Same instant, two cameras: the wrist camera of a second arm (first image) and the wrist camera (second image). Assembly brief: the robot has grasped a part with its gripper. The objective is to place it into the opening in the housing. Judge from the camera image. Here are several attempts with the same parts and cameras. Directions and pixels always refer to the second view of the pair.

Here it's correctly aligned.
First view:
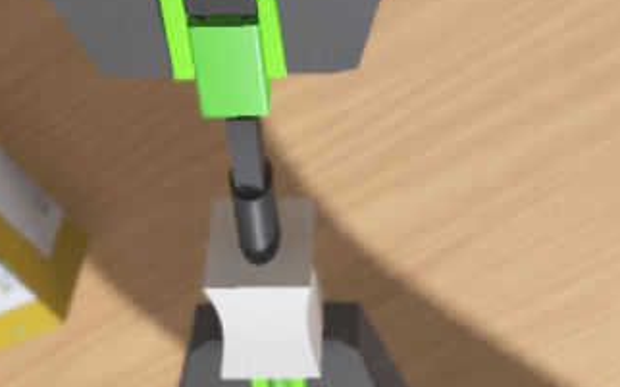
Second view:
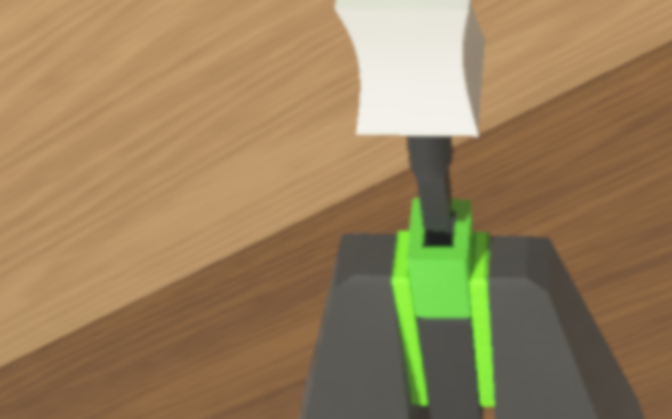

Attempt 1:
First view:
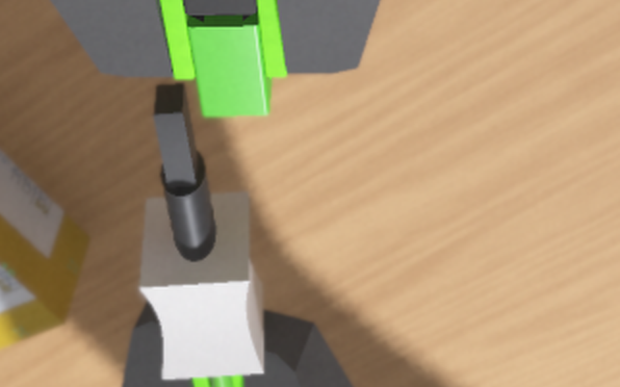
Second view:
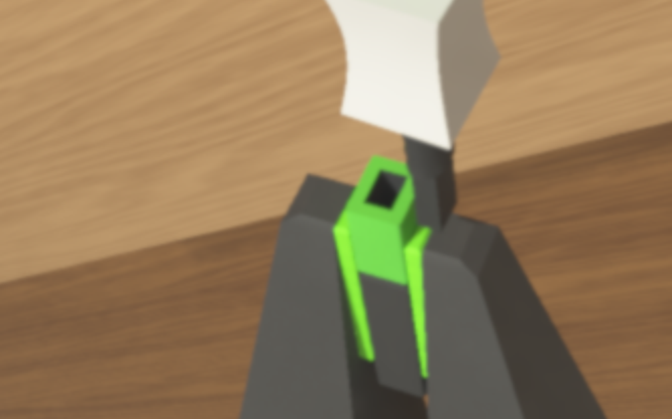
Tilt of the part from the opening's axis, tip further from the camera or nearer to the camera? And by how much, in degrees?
0.0°

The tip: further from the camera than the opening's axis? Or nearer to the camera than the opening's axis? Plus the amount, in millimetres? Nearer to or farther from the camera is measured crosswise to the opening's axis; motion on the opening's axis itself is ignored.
Nearer, 4.9 mm
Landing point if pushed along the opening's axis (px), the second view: (437, 215)
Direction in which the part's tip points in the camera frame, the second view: [0.02, 0.73, 0.68]
